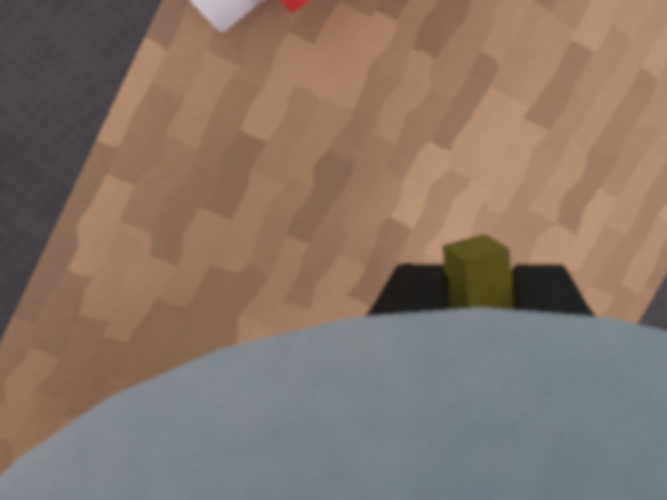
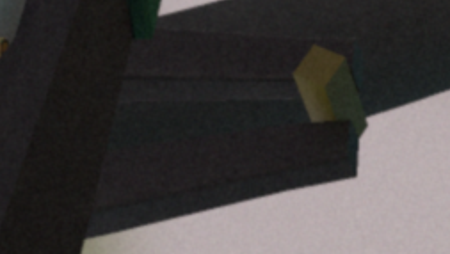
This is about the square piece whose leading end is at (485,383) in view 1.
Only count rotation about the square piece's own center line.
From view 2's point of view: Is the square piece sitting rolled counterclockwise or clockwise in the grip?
clockwise
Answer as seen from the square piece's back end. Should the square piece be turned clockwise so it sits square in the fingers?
yes
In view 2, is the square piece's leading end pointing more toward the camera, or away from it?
toward
